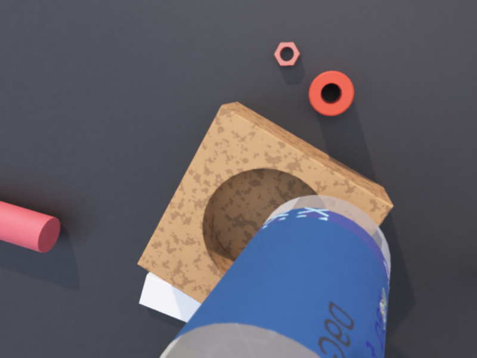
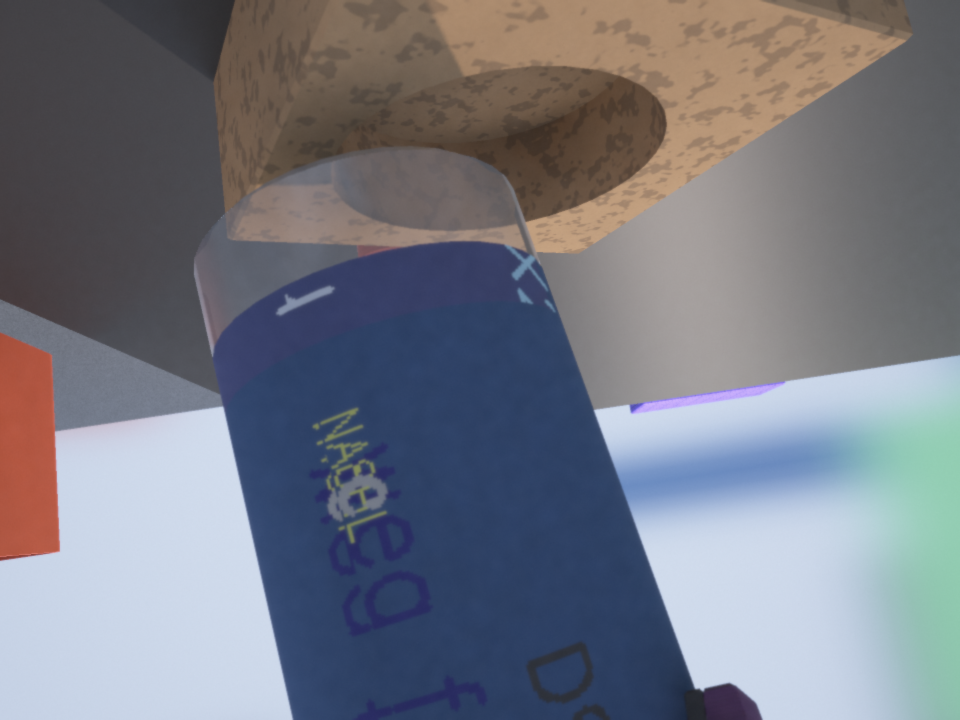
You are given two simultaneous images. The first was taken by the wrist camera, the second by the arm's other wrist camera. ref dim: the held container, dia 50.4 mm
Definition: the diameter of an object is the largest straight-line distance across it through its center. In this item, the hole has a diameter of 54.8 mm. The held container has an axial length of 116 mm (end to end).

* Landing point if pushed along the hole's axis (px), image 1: [322, 245]
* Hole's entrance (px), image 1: [265, 232]
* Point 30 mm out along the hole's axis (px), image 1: [253, 260]

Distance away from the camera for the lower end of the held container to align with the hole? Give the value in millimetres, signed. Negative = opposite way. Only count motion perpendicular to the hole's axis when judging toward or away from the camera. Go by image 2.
3.1

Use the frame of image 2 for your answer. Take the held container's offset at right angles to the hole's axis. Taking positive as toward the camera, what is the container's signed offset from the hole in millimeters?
+3.1 mm

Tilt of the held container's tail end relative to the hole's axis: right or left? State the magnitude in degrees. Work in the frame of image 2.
Right, 9 deg
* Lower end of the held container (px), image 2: [359, 238]
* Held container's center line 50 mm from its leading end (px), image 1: [291, 332]
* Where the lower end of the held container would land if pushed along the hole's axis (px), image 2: [351, 176]
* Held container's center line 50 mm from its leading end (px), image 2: [450, 549]
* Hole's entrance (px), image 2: [499, 165]

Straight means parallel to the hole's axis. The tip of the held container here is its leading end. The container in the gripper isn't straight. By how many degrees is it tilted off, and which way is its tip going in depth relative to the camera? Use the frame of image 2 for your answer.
5°, tip away from the camera
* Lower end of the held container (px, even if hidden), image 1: [322, 254]
